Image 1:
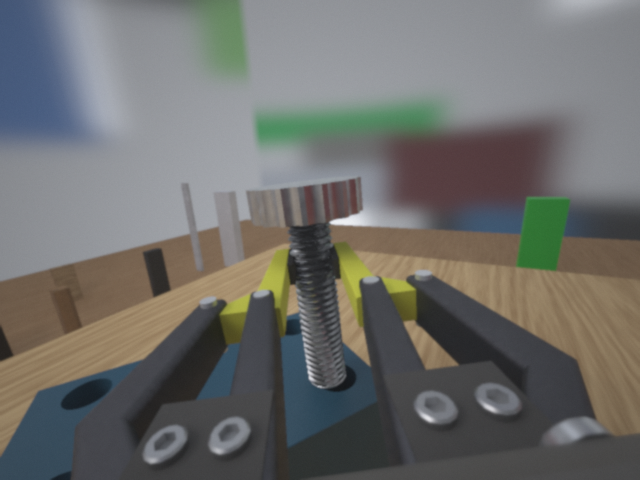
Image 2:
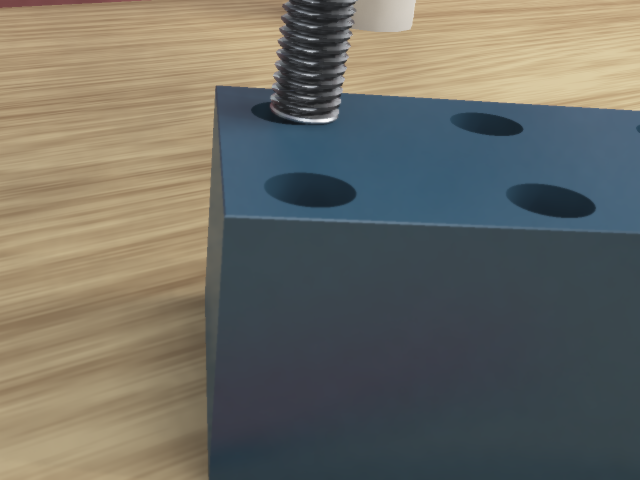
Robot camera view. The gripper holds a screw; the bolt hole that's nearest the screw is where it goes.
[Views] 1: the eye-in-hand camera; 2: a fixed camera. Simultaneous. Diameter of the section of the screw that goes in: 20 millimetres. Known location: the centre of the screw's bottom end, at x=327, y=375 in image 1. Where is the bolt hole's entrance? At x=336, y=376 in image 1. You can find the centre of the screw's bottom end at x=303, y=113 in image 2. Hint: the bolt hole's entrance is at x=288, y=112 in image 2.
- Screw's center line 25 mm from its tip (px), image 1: x=322, y=334
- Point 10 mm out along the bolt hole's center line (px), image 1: x=335, y=360
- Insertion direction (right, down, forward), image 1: [0.05, 0.96, 0.29]
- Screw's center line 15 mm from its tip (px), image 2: x=311, y=61
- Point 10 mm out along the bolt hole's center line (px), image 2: x=291, y=78
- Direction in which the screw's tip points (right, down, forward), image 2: [-0.15, 0.89, 0.43]
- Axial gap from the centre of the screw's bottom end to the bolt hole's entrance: 0.7 mm
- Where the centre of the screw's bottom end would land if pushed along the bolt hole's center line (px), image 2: x=303, y=115
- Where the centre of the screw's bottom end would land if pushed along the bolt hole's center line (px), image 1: x=327, y=376
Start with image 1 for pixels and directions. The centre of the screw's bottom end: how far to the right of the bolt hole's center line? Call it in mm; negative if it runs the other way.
-4.4
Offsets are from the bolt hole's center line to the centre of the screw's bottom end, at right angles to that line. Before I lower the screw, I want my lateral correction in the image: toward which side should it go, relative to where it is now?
The right.
